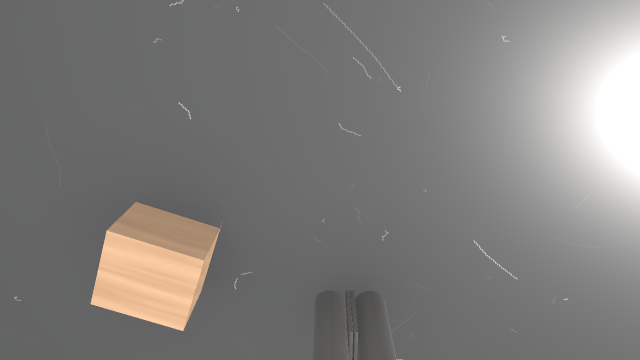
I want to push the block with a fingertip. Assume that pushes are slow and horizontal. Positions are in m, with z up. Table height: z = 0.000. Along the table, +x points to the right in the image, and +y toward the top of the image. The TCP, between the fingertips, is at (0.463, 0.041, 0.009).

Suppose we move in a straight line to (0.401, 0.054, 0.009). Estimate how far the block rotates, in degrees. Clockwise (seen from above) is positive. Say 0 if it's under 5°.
18
